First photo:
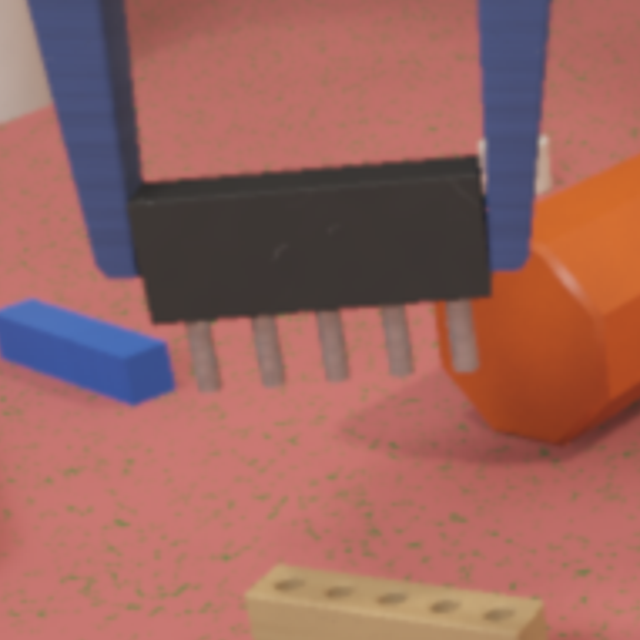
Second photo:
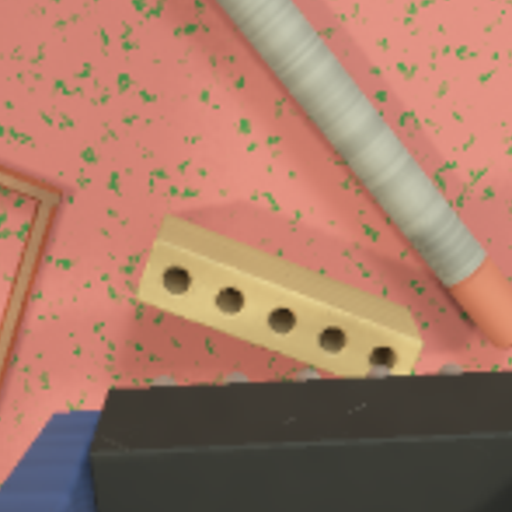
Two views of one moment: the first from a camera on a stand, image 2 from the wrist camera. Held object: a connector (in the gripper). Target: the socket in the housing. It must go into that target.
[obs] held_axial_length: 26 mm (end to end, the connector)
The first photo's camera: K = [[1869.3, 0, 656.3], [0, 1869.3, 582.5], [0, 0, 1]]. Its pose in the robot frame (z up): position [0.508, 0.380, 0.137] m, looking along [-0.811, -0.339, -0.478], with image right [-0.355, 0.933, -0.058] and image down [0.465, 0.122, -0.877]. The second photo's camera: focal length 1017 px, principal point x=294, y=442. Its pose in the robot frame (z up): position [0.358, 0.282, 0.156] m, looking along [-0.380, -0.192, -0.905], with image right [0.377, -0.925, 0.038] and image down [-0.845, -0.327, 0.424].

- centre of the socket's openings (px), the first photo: x=391, y=596
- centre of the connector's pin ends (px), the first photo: x=338, y=378
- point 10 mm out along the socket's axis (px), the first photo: x=382, y=531
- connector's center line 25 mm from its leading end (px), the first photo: x=306, y=182
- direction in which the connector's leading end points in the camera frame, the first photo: [0.07, 0.87, 0.48]
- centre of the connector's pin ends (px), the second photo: x=307, y=382
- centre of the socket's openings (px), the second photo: x=282, y=322
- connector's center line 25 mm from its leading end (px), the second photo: x=324, y=485
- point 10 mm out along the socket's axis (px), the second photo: x=284, y=345
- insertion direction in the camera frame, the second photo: [-0.04, -0.42, 0.90]
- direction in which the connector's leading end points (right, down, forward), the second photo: [-0.05, -0.42, 0.91]
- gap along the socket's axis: 34 mm
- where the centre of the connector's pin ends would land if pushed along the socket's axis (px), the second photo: x=296, y=293
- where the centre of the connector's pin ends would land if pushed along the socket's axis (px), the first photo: x=373, y=612

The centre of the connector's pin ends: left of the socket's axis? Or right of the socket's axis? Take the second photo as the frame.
right

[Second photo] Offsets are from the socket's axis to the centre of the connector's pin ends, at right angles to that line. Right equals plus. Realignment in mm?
-2 mm

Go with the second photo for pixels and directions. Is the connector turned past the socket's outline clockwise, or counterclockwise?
counterclockwise

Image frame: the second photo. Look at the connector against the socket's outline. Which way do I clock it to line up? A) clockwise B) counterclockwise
A

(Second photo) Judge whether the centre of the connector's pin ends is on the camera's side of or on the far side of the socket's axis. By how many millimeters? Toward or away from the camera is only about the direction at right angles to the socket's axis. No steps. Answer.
camera's side, 4 mm

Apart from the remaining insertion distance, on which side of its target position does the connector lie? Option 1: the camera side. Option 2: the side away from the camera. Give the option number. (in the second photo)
1
